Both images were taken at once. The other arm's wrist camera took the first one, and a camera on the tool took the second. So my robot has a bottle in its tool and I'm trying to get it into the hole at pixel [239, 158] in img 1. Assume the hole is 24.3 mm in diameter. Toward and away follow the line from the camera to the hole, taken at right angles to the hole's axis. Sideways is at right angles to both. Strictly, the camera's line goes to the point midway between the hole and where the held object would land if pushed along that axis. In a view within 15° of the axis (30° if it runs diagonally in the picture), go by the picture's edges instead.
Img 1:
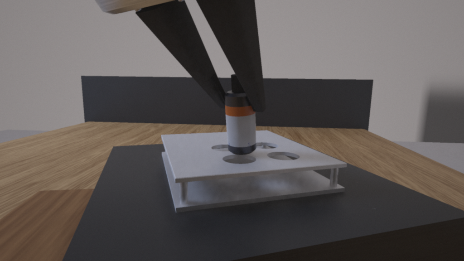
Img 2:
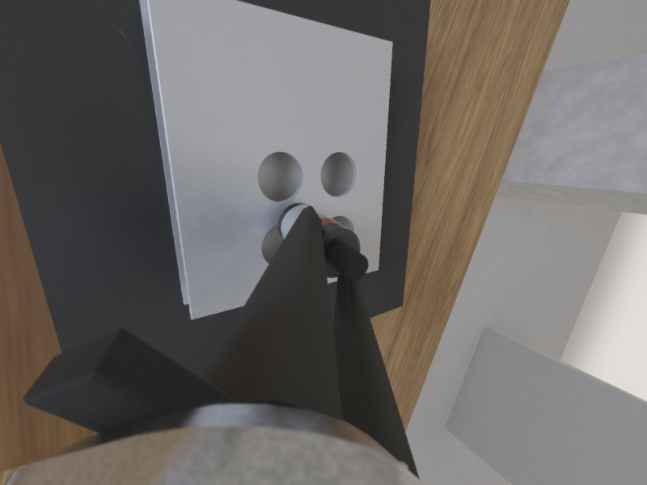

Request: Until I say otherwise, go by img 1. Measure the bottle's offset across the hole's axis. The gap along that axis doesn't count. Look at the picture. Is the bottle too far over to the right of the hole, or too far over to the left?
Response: right
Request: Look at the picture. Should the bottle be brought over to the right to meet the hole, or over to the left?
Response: left
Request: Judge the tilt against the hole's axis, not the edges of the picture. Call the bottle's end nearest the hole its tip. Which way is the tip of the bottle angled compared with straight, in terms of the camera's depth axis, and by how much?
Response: Away from the camera, 7°
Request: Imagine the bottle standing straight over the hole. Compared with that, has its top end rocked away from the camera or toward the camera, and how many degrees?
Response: Toward the camera, 7 degrees.
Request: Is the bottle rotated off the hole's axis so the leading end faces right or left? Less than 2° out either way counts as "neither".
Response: right
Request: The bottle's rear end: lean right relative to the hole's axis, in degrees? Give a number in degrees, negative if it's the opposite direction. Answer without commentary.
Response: -4
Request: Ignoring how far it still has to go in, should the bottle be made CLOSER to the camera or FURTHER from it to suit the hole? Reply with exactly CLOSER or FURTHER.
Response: CLOSER
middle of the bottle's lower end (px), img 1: (242, 150)
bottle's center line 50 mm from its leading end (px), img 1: (239, 84)
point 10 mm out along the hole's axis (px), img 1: (239, 145)
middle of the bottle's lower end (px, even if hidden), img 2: (296, 222)
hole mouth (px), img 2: (283, 245)
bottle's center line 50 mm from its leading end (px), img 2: (346, 260)
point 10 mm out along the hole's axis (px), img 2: (292, 250)
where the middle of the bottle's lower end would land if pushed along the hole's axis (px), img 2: (294, 221)
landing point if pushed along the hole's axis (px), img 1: (242, 154)
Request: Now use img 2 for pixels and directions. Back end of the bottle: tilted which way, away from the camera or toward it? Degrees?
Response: Toward the camera, 2°
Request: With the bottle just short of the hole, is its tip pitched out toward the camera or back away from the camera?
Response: Back away from the camera
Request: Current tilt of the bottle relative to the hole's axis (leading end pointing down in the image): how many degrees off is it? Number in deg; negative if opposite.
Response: -8
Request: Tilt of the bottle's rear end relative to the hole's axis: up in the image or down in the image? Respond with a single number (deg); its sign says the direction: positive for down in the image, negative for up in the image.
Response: 8
